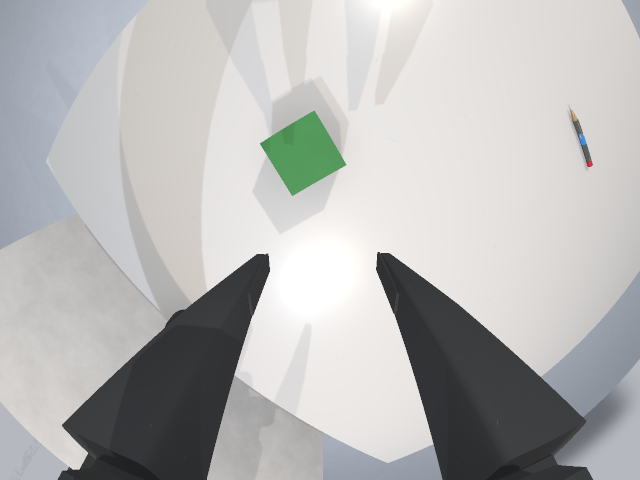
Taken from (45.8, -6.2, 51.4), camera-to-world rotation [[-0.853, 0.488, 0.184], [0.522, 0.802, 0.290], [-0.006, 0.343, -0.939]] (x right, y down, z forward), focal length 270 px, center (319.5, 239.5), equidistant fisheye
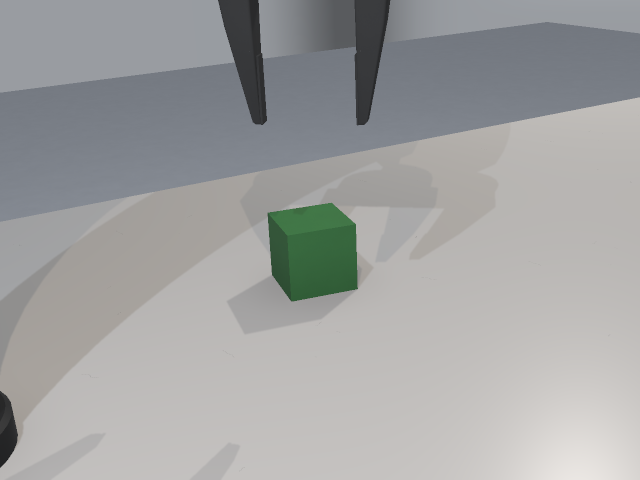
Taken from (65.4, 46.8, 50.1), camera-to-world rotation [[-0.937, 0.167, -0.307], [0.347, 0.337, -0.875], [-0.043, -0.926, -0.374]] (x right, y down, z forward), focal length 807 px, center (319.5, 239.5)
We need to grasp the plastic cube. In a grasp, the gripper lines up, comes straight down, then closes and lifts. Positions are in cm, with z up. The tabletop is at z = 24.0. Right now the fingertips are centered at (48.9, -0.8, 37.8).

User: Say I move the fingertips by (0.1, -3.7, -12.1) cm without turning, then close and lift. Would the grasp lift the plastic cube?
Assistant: No

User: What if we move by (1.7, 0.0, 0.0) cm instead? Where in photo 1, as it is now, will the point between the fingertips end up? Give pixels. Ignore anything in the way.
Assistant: (296, 276)

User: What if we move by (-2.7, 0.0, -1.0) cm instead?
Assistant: (363, 232)
